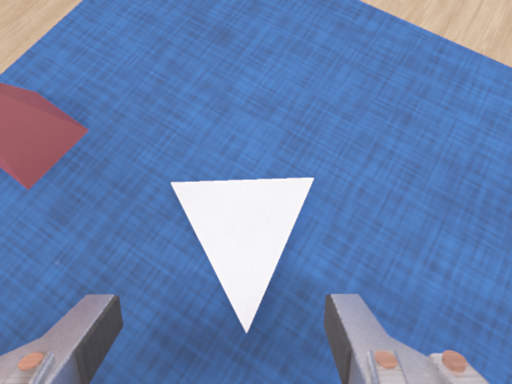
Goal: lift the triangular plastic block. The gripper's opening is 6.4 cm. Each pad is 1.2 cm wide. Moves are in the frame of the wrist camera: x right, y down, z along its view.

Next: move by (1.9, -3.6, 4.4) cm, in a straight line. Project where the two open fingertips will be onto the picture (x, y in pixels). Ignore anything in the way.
(204, 194) and (343, 194)

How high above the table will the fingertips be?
0.1 cm

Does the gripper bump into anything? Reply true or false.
true

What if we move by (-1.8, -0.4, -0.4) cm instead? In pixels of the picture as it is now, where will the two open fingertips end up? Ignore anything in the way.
(57, 303) and (268, 303)

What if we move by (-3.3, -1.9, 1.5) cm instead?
(49, 244) and (225, 243)

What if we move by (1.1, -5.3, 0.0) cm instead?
(156, 143) and (359, 143)
